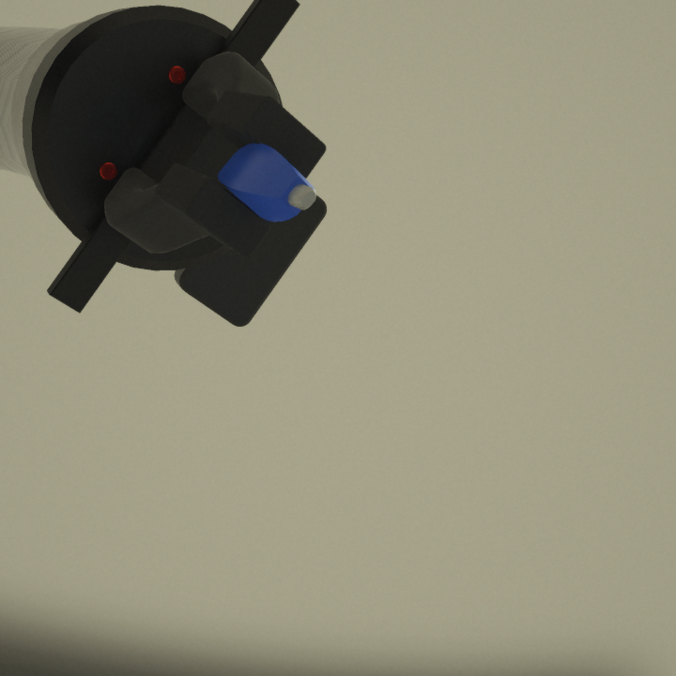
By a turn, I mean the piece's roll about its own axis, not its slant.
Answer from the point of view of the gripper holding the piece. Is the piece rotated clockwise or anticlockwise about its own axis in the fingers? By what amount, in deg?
Anticlockwise, 4.2°

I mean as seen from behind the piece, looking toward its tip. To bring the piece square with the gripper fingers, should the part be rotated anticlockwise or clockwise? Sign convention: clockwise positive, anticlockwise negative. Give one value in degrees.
4.2

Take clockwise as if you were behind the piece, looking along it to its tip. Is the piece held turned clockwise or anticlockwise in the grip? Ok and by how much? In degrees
Anticlockwise, 4.2°
